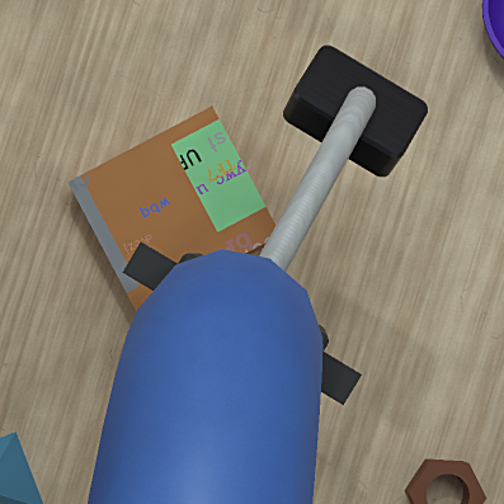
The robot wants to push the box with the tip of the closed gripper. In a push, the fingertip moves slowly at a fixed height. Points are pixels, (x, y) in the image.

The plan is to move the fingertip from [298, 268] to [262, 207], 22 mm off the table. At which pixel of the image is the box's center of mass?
[174, 211]

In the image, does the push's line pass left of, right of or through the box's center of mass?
Right of it

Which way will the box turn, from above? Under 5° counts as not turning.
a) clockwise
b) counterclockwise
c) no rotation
b
